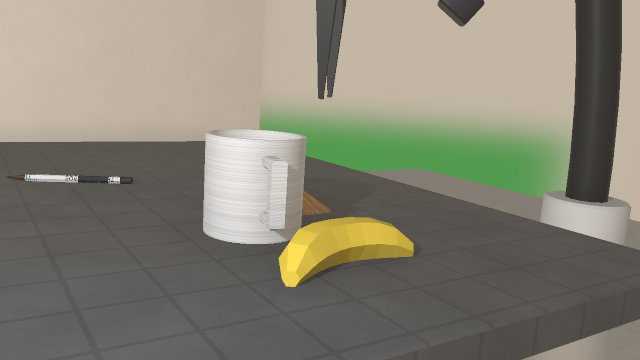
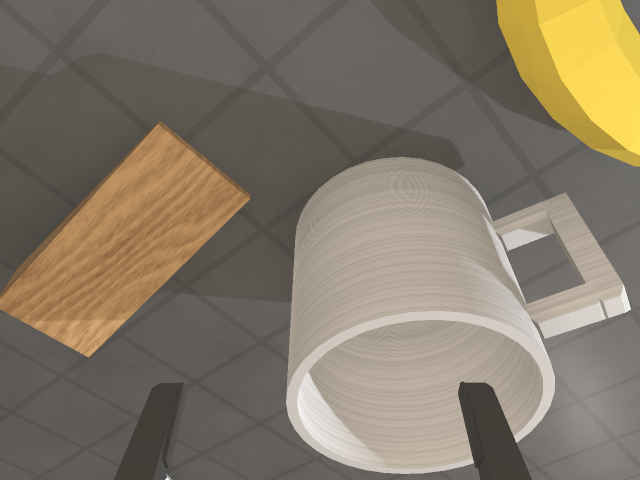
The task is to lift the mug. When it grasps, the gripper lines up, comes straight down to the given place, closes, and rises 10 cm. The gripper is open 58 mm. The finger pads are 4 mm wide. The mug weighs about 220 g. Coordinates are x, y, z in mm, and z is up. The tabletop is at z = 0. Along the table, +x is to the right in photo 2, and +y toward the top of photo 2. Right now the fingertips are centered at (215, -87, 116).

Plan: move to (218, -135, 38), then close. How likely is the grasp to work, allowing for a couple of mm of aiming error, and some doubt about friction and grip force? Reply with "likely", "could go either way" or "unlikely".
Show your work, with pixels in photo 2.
Open fingertips: (253, 296) and (407, 296)
Their height above the table: 38 mm
Way in: clear.
The fingers overlap it by 45 mm from their tips.
Width at the pads: 3 mm
Once gripped, the pads press on it head-on.
Weight: about 220 g
Center of mass: (415, 292), 45 mm horizontally from the middle of where it's gripped
The pads can hold that.
Answer: likely

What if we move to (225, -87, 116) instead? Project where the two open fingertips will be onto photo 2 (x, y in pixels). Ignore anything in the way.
(235, 387) and (508, 387)

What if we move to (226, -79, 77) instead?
(255, 245) and (479, 245)

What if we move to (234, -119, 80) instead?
(289, 356) and (483, 355)

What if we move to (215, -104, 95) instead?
(210, 362) and (432, 361)
